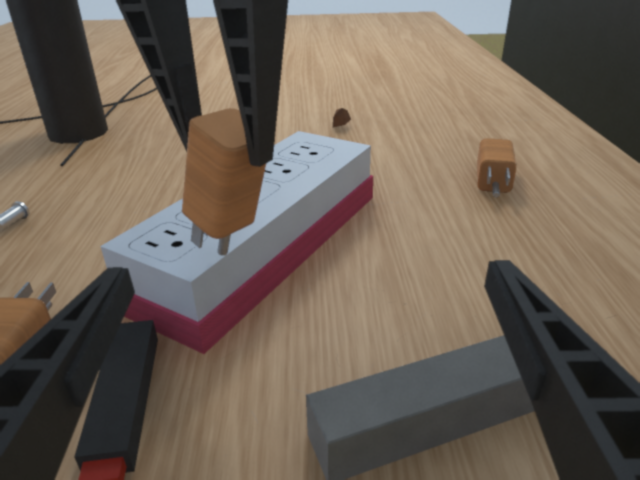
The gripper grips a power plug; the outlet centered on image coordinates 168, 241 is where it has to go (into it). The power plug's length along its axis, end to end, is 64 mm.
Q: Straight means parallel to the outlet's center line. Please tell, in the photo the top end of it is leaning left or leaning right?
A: right

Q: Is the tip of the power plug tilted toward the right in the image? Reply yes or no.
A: no

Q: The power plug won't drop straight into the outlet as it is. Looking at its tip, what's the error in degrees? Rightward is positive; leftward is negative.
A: -11.7°

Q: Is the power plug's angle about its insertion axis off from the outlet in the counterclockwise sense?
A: No.

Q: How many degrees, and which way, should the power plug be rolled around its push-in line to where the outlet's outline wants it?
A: 9.1° counterclockwise.

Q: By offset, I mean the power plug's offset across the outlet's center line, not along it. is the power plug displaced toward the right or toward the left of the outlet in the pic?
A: toward the right

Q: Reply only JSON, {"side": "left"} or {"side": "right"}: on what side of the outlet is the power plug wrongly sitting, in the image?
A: {"side": "right"}

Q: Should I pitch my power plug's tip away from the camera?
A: No.

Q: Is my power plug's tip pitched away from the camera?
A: Yes.

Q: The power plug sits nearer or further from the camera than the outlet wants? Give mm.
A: Nearer, 26 mm.
